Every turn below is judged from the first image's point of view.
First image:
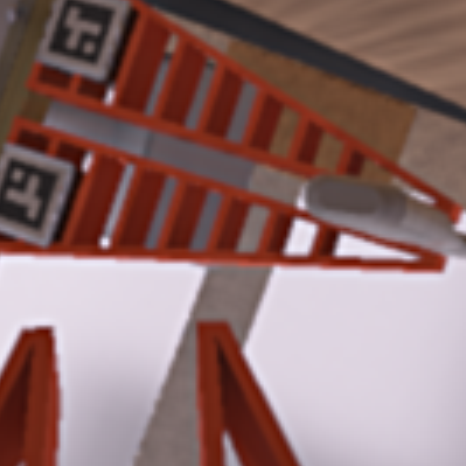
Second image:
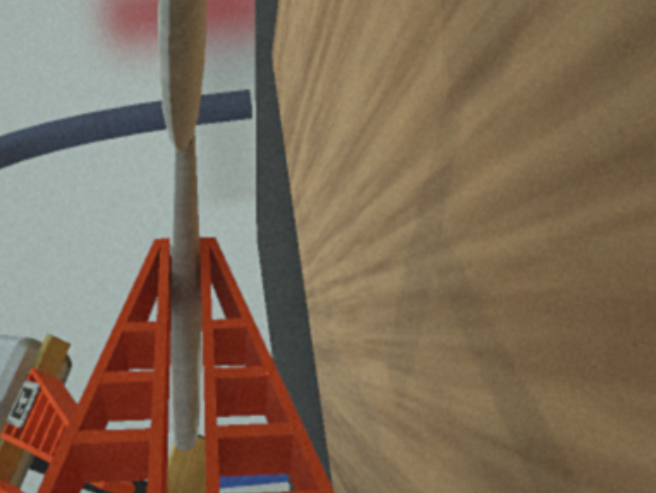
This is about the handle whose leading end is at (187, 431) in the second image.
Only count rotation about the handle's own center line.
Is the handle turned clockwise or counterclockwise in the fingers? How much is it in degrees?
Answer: Counterclockwise, 8 deg

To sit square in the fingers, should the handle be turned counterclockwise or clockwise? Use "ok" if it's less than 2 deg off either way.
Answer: Clockwise
